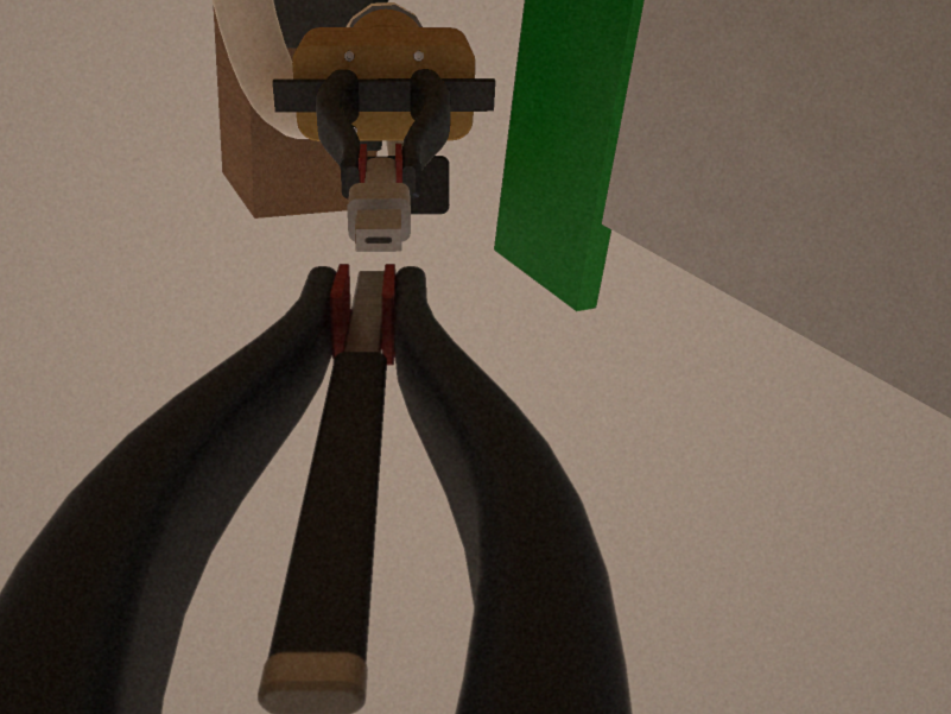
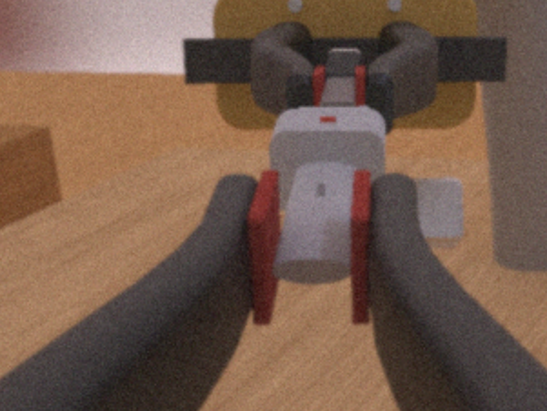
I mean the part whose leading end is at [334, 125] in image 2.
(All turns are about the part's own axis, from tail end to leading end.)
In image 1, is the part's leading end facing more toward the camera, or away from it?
toward

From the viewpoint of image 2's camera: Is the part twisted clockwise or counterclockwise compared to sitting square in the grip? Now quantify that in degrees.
0°
